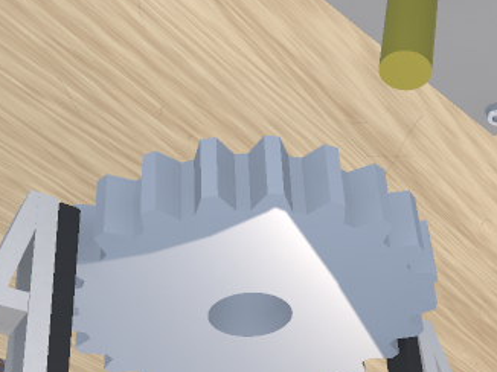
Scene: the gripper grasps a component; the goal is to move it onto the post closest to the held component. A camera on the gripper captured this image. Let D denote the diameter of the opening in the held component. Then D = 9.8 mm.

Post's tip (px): (405, 71)
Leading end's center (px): (247, 263)
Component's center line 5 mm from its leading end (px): (249, 298)
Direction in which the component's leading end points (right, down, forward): [-0.08, -0.86, 0.50]
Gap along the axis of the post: 34 mm
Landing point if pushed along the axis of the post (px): (287, 57)
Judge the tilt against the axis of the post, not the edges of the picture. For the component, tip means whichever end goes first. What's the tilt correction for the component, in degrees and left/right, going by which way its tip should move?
12° right
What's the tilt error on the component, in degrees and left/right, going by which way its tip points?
12° left
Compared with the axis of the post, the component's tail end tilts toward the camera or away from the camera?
Toward
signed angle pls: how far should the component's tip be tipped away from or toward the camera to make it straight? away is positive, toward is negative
-3°
